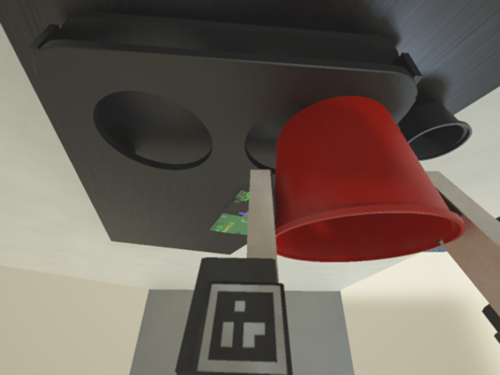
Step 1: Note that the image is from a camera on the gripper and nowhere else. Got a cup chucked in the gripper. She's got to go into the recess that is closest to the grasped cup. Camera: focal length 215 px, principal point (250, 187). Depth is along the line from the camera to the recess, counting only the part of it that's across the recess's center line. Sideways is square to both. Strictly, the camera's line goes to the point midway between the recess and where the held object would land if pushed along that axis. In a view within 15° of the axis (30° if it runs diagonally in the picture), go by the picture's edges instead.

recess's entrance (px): (297, 147)
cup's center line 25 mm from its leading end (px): (339, 183)
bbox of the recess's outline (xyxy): [244, 103, 355, 176]
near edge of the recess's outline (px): (286, 106)
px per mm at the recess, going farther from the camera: 1.2
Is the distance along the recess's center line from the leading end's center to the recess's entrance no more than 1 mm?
yes
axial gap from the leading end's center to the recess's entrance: 0.3 mm
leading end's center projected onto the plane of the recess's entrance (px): (330, 141)
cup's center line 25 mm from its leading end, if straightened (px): (339, 183)
